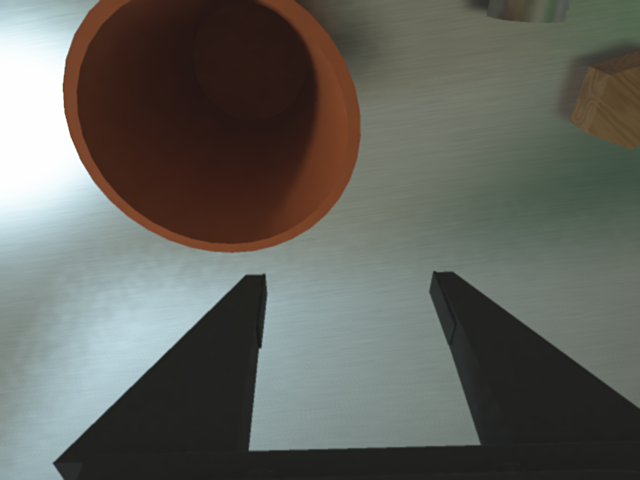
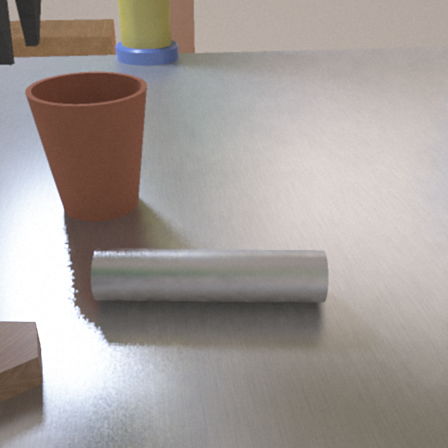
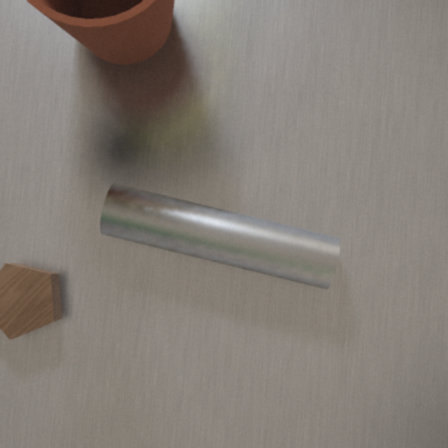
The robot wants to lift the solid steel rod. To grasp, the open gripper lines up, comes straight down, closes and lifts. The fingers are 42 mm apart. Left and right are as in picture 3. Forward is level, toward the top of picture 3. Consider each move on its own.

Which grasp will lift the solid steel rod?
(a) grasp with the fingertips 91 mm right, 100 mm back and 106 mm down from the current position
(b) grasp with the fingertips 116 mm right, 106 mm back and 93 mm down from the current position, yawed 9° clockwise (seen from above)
(a)

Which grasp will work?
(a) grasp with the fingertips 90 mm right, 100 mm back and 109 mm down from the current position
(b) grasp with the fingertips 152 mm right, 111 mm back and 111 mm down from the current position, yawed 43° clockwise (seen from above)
(a)

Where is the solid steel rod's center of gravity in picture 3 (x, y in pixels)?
[220, 236]

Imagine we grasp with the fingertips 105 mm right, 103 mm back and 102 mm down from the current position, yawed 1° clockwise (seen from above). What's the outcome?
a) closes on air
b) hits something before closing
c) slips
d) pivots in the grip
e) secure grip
e

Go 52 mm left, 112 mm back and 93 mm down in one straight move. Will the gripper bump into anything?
No.
